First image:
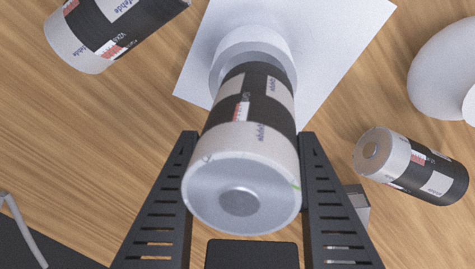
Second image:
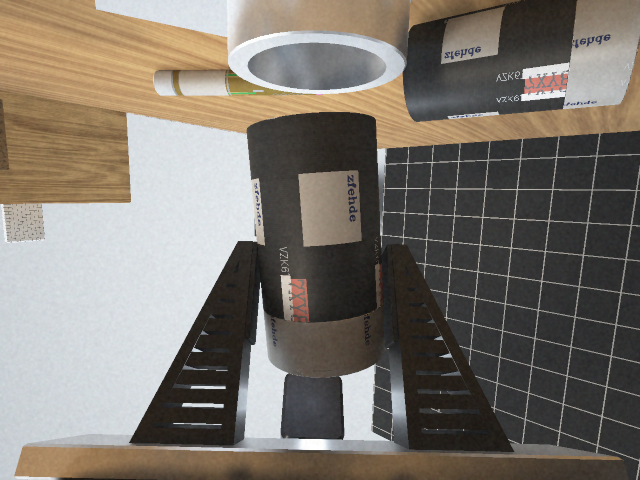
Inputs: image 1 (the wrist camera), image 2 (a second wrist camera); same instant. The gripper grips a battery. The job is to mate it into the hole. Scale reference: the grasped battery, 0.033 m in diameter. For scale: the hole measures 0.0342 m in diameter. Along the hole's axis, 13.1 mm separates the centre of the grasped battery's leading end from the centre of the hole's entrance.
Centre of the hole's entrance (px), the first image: (252, 85)
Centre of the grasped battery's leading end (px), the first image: (255, 96)
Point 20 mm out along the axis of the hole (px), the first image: (253, 105)
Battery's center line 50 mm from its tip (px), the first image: (244, 172)
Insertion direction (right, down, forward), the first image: [0.03, -0.58, 0.81]
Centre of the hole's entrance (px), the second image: (316, 70)
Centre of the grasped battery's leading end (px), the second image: (310, 125)
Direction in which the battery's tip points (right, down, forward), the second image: [-0.07, -0.99, -0.15]
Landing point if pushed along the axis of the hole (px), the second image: (311, 71)
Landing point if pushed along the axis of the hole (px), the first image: (255, 83)

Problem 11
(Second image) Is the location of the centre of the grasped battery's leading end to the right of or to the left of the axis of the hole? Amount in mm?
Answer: Left, 1.2 mm

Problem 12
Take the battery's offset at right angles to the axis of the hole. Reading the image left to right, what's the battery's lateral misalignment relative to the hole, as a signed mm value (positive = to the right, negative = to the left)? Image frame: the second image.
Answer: -1.2 mm

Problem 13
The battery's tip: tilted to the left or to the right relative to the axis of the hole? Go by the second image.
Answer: Left

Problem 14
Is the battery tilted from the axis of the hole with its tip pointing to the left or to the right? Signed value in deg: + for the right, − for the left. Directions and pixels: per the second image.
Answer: -5

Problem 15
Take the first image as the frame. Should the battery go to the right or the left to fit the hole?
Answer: It should go to the left.
